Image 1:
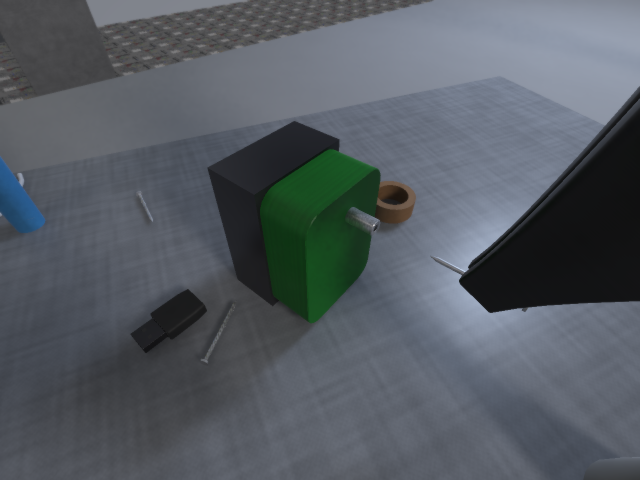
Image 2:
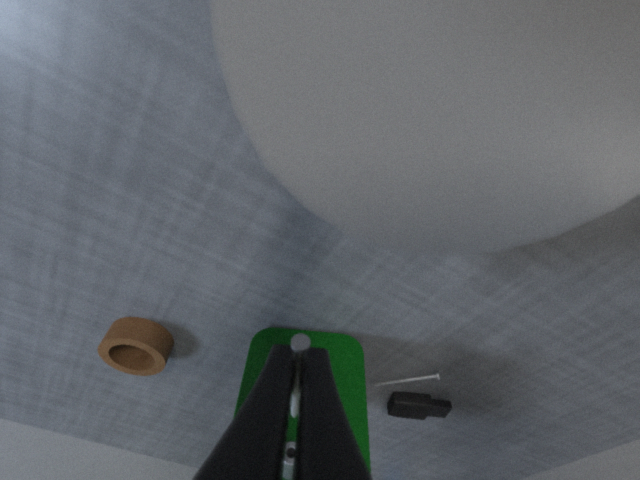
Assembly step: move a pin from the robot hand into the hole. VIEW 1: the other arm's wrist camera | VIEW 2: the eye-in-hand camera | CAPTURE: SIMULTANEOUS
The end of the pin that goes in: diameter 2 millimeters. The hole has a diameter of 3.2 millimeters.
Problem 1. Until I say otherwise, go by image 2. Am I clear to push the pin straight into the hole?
Yes. It's lined up and straight, so guide it straight in.
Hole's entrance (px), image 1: [376, 228]
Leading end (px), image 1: [430, 255]
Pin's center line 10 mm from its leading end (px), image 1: [455, 268]
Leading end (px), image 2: [293, 417]
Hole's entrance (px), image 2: [291, 452]
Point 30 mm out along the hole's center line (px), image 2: [295, 407]
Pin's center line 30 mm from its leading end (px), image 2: [299, 356]
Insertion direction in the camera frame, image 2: [-0.09, 0.77, 0.63]
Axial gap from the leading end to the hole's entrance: 24.2 mm
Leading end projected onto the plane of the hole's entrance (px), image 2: [290, 452]
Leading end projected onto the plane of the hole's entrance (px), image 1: [376, 227]
